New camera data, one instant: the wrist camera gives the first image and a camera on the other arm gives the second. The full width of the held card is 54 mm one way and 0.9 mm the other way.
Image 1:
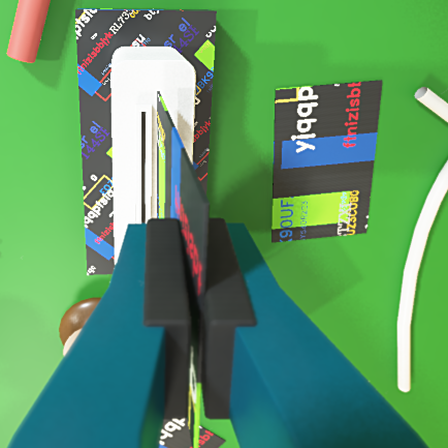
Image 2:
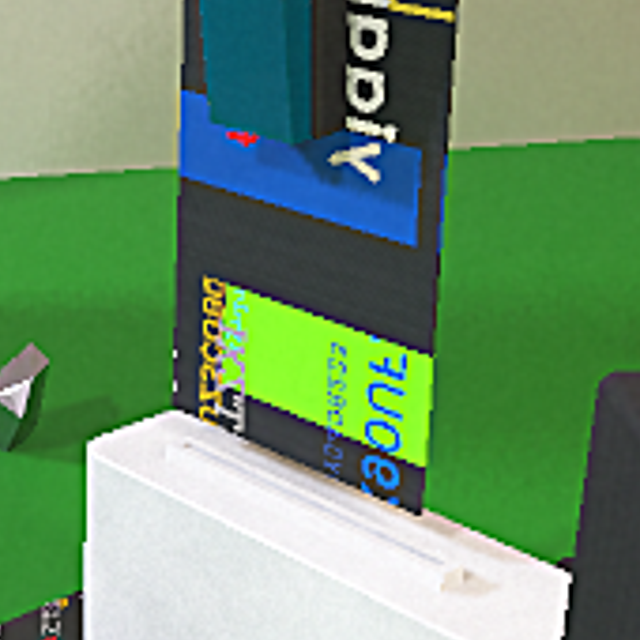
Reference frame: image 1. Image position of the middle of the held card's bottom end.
[158, 167]
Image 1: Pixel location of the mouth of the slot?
[143, 184]
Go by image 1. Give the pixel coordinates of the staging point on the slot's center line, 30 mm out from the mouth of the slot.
[149, 224]
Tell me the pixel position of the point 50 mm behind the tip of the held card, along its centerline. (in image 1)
[175, 239]
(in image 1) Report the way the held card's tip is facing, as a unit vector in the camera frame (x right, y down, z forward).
[-0.08, -0.34, 0.94]
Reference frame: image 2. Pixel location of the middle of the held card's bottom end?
[288, 458]
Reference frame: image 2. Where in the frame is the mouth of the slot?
[304, 499]
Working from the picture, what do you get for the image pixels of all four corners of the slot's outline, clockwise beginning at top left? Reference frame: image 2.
[185, 446], [191, 443], [442, 561], [435, 564]
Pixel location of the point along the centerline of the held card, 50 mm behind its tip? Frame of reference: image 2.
[302, 173]
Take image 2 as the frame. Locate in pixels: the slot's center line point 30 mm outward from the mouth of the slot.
[313, 328]
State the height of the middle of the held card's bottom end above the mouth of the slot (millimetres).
3 mm
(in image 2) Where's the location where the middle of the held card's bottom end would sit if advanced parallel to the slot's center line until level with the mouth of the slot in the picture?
[288, 474]
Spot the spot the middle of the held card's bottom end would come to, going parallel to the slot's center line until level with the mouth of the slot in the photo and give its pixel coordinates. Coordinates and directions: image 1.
[157, 164]
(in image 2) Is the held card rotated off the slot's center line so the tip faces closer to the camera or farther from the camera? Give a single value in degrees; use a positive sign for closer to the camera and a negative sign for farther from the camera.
0
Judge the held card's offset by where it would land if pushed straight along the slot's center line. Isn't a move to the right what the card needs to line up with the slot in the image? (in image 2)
Yes
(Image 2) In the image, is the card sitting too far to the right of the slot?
No
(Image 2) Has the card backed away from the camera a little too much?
Yes
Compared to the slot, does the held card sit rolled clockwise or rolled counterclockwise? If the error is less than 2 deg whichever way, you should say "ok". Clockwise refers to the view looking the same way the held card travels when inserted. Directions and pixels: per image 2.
ok
